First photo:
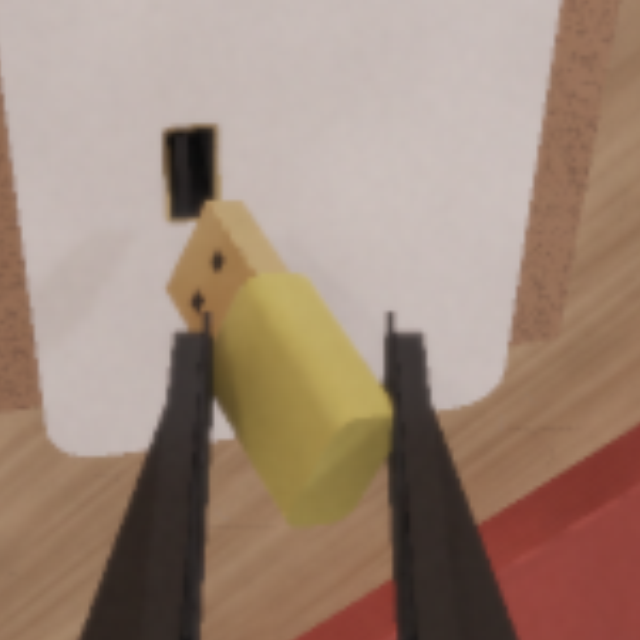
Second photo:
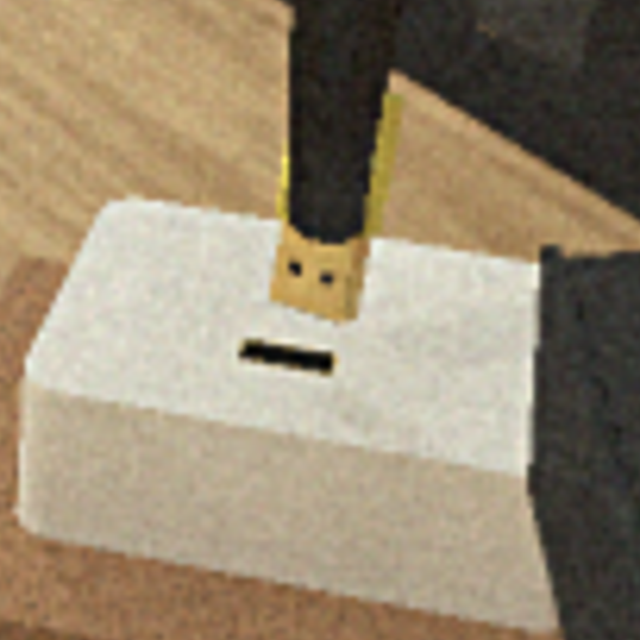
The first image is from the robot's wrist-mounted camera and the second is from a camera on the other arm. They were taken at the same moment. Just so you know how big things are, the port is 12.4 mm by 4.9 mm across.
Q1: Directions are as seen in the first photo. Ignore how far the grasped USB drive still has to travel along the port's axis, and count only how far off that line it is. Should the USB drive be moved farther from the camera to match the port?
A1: No
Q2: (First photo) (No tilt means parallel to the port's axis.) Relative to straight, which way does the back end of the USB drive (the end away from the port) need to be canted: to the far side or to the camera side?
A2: Camera side
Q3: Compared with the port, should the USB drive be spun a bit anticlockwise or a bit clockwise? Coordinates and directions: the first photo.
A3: anticlockwise
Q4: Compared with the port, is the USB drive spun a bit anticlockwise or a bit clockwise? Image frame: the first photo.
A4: clockwise
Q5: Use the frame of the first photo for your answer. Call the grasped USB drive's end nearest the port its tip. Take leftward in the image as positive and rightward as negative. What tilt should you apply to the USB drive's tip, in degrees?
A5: -15°
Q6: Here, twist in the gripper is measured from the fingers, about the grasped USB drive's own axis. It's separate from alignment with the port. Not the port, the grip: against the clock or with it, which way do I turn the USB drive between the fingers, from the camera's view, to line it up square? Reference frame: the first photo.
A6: against
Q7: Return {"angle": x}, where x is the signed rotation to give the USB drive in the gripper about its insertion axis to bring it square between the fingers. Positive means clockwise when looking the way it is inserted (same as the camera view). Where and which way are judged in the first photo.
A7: {"angle": -26}
